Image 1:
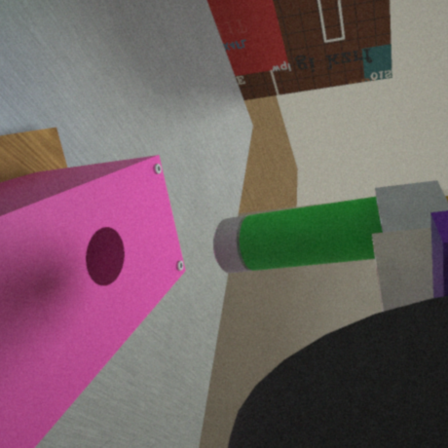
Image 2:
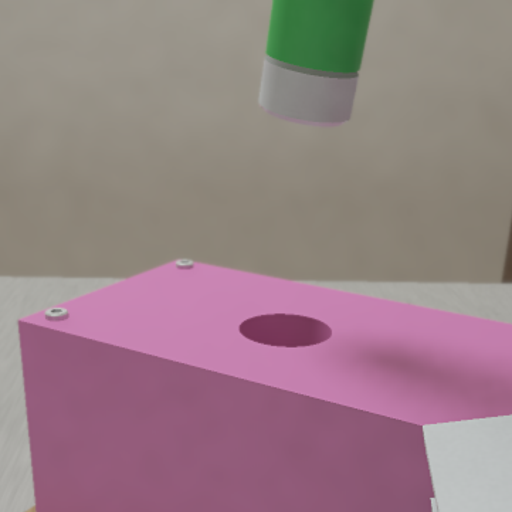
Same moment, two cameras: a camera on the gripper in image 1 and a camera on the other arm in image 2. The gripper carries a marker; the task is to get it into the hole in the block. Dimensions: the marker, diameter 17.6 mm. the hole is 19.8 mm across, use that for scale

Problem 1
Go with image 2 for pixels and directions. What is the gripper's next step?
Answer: Swing the marker's back end 7 degrees left and 9 degrees away from the camera, pivoting on its leading end. Shift the marker 1.5 mm left. Then push it straight in.
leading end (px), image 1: (226, 245)
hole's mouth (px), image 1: (106, 255)
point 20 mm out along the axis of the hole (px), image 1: (160, 249)
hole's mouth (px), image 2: (285, 329)
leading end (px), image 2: (303, 114)
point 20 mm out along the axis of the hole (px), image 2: (290, 236)
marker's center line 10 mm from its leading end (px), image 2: (313, 59)
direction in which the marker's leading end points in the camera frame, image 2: [-0.17, 0.85, 0.50]
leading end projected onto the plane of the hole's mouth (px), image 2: (292, 330)
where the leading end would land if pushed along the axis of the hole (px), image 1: (104, 258)
